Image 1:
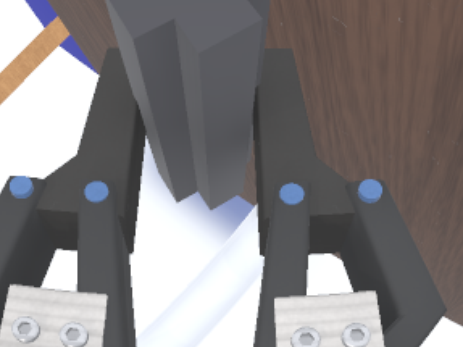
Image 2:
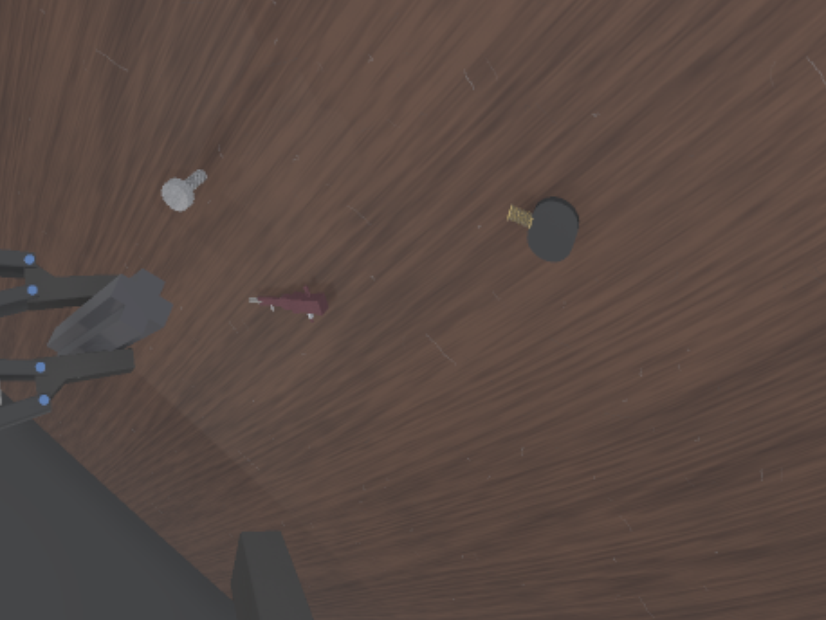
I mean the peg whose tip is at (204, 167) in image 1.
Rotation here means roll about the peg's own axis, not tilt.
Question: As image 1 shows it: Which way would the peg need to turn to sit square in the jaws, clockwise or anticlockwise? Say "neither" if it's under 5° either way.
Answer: Clockwise
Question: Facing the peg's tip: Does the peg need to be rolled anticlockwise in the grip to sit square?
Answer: Yes
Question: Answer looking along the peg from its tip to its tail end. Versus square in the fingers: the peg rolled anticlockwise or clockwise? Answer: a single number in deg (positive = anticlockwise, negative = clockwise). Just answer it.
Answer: -32
